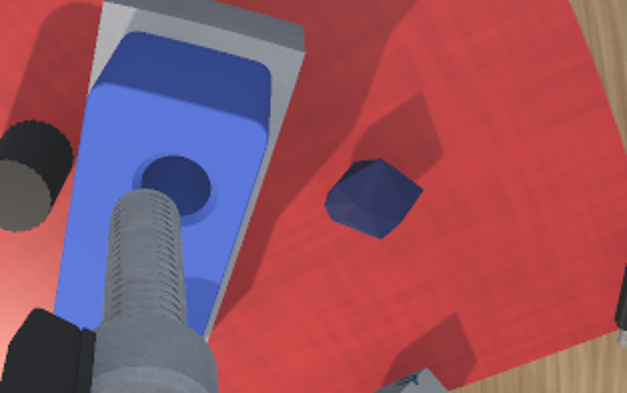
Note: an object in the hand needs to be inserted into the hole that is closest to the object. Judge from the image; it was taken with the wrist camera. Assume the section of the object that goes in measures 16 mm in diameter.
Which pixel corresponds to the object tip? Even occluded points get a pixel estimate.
[145, 217]
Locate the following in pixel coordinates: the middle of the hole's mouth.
[174, 190]
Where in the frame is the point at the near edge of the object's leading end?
[152, 190]
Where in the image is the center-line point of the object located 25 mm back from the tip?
[144, 279]
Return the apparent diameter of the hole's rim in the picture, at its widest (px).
71
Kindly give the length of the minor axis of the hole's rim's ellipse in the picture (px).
60
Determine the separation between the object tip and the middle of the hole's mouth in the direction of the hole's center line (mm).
19
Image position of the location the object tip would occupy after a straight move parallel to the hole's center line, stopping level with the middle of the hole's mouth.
[157, 179]
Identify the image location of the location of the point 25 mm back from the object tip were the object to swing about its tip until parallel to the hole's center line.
[125, 282]
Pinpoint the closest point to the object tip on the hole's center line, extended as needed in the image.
[164, 230]
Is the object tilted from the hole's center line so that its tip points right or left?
left
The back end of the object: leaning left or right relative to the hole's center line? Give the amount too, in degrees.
8.2° right
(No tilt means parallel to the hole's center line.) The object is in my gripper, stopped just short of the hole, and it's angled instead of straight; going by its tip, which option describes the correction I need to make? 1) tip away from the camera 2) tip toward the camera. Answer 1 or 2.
2
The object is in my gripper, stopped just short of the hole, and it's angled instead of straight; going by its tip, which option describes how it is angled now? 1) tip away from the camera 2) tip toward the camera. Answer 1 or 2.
1
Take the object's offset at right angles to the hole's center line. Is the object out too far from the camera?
No
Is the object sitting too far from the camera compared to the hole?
No
